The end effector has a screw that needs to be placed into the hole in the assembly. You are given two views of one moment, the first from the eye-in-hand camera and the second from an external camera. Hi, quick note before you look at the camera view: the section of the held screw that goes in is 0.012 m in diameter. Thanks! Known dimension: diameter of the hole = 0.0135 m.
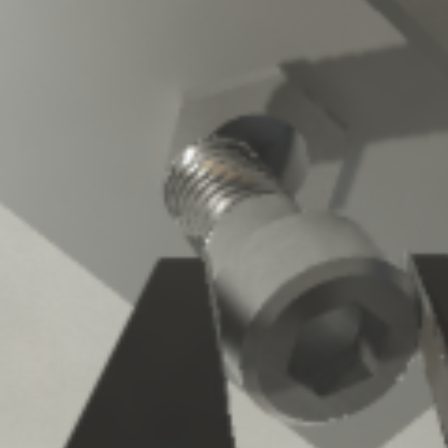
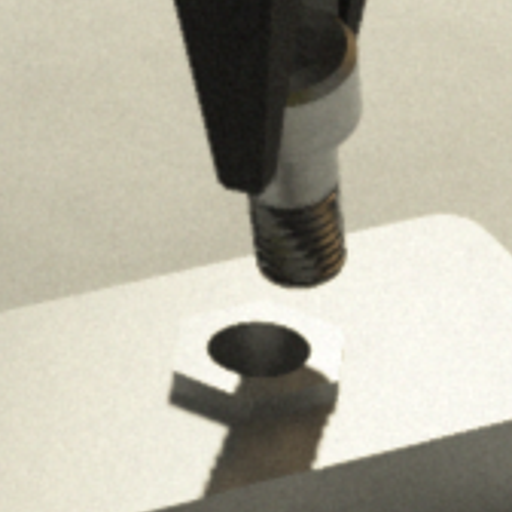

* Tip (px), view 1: (210, 182)
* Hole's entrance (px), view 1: (253, 165)
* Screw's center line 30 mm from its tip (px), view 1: (315, 319)
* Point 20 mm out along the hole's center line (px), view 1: (271, 245)
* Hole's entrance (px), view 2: (259, 348)
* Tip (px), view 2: (301, 259)
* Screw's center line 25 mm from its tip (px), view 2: (286, 113)
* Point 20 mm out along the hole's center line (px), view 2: (263, 211)
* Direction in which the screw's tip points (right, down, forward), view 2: [0.07, 0.71, 0.70]
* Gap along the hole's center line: 11 mm
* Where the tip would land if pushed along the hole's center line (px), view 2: (298, 330)
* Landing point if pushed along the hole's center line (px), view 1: (204, 142)
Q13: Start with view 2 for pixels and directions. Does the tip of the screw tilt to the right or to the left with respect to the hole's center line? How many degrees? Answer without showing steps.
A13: Right, 6°
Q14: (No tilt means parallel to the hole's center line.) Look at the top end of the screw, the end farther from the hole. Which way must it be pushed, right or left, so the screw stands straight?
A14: Right
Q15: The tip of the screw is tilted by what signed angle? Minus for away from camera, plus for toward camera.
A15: -14°
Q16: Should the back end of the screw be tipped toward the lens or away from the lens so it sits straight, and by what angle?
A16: Away from the lens, 14°
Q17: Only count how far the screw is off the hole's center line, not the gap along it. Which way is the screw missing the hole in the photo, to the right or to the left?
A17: It's missing it to the right.
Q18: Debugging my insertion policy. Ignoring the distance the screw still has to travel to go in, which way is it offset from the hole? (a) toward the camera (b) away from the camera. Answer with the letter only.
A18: b
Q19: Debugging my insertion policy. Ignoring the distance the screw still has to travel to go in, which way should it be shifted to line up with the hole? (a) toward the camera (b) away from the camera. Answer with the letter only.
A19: a
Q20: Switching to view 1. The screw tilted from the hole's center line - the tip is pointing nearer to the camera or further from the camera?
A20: Nearer
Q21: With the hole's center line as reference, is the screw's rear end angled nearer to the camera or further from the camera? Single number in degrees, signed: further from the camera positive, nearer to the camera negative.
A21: 4
